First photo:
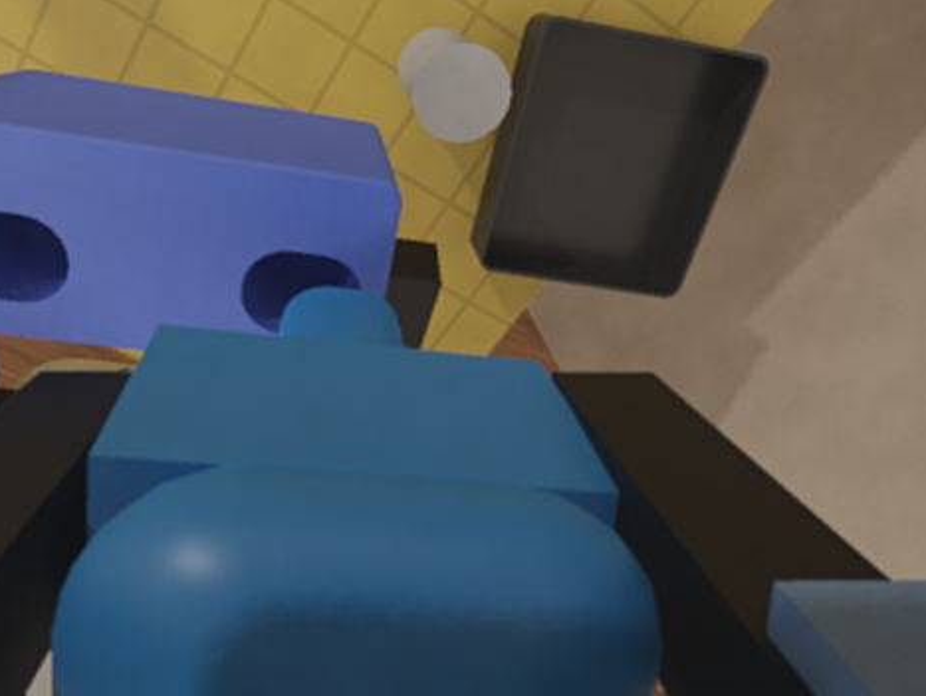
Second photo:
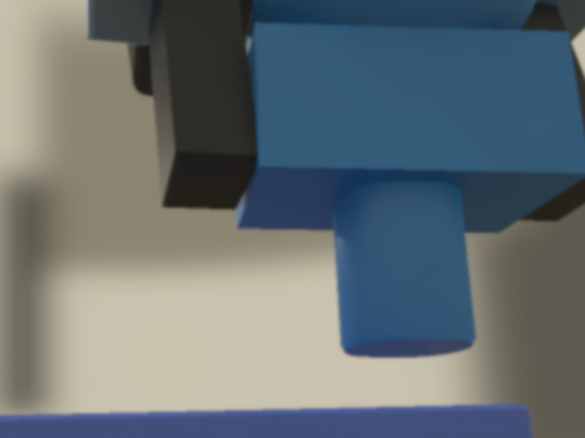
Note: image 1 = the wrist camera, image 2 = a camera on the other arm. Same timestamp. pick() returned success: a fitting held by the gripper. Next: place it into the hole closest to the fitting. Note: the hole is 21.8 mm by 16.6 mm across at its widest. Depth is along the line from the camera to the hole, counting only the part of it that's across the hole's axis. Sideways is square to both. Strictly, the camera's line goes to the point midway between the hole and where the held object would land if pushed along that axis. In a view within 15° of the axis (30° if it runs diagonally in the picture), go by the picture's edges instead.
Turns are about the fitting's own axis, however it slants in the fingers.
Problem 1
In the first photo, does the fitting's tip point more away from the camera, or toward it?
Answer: Away
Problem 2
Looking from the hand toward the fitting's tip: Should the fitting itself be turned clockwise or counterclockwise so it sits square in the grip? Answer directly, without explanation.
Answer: Counterclockwise
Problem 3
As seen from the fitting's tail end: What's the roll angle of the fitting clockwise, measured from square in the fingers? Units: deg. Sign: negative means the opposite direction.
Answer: 8
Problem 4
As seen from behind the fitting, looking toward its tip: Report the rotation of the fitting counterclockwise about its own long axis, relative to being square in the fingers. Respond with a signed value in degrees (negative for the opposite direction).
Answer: -8
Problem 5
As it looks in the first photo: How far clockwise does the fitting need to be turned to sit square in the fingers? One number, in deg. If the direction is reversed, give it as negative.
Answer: -8
